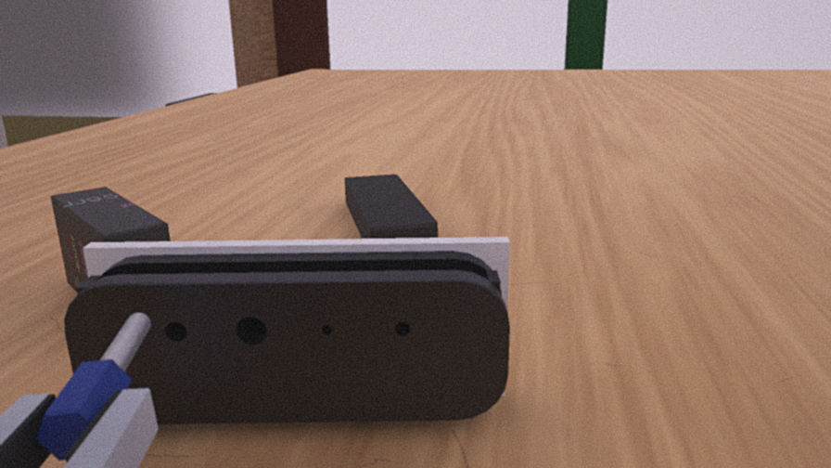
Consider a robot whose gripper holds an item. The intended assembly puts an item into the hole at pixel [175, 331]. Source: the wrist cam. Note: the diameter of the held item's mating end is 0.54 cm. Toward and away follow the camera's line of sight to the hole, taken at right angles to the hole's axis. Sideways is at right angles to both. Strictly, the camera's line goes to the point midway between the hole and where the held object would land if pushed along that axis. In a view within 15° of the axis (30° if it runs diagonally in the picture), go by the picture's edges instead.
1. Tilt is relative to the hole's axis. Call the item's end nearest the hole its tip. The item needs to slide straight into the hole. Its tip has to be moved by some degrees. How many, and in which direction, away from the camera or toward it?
6 degrees, toward the camera.
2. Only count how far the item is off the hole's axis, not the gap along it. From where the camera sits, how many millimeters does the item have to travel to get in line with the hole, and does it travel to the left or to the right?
8.3 mm, to the right
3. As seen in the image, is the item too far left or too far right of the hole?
Too far left
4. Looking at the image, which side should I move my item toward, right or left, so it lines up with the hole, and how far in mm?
Right, 8.3 mm
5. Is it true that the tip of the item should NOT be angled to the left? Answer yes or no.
yes
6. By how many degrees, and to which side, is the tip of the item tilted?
5° to the left
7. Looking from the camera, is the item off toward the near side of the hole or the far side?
Near side
